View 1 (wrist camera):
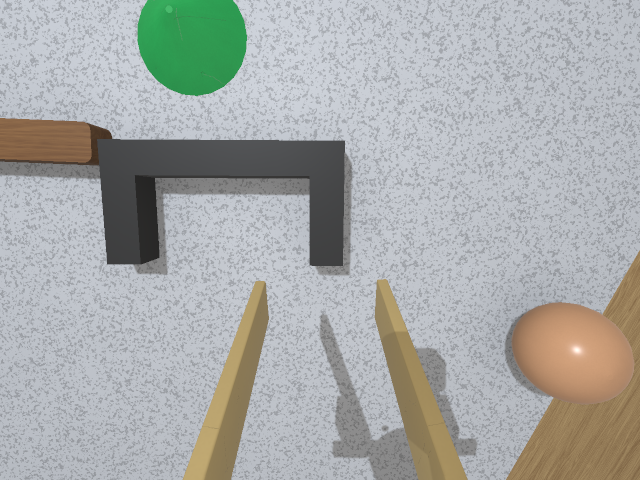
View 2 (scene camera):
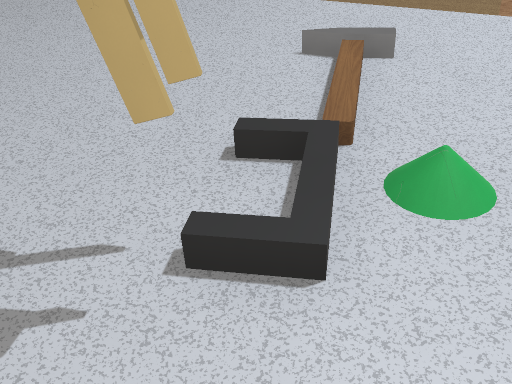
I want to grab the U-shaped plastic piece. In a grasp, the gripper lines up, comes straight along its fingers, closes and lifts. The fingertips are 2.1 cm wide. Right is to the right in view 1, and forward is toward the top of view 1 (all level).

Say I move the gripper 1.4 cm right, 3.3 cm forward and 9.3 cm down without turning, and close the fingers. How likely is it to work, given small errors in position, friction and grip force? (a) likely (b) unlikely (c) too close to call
a
